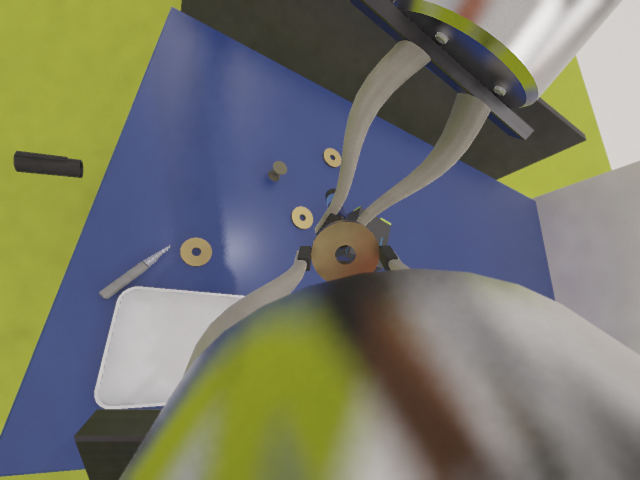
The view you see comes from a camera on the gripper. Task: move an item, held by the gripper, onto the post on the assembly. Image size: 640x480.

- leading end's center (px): (344, 251)
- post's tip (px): (343, 243)
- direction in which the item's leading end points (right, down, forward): [0.01, -0.31, 0.95]
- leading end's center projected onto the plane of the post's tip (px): (343, 246)
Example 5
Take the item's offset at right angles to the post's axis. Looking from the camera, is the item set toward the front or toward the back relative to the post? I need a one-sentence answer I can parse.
It is set toward the back.
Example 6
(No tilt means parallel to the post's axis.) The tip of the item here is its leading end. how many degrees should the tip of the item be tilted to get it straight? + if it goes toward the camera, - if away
+16.7°
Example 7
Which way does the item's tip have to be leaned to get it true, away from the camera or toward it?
Toward
